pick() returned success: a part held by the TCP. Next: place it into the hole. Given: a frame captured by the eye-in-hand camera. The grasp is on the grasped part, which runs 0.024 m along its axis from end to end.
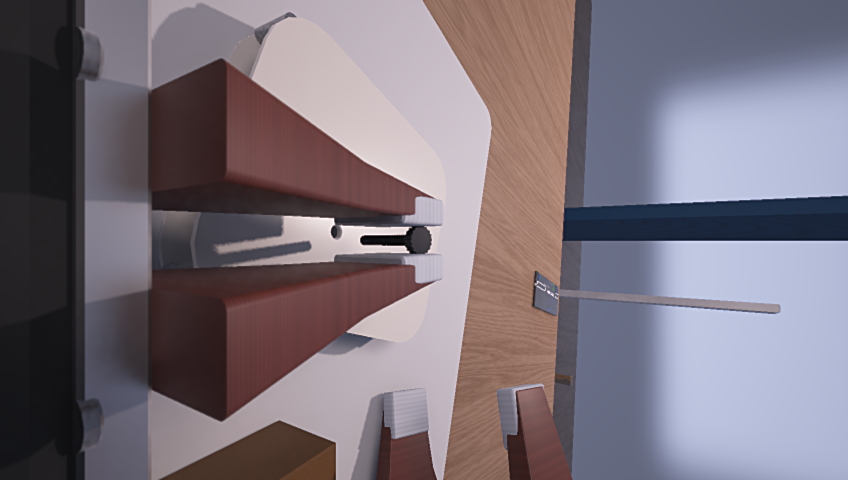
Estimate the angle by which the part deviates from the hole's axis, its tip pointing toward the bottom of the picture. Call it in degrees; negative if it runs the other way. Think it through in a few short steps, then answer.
Tip at x=363, y=240
20 mm back along its center line: x=411, y=240
If it were straight, that would be at x=422, y=240
The difference has a component of 0.2 px toward the top of the picture
At about 3.94 px/mm, that's 0.2 / 3.94 = 0.1 mm
Its tail end leans asin(0.1 / 20) = 0° that way
So: 0

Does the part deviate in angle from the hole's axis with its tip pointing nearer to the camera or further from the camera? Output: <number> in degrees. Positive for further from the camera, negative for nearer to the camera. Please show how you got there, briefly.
If it were straight, the part would be seen about 49° from end-on
It's seen about 36° from end-on
Its tail end leans 49 - 36 = 13° nearer to the camera, so its tip points further from the camera
So: +13
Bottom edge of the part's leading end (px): x=363, y=245
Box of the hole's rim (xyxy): [331, 225, 341, 238]
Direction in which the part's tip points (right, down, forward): [-0.70, 0.00, 0.71]
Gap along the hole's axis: 10.6 mm
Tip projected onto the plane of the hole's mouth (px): x=336, y=240
